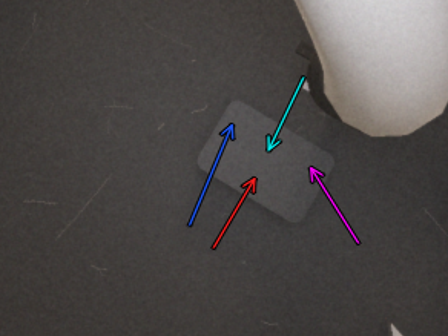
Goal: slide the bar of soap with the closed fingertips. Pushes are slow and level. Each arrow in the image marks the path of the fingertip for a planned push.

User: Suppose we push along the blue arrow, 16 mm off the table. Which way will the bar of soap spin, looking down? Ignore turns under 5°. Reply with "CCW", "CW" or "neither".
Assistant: CW
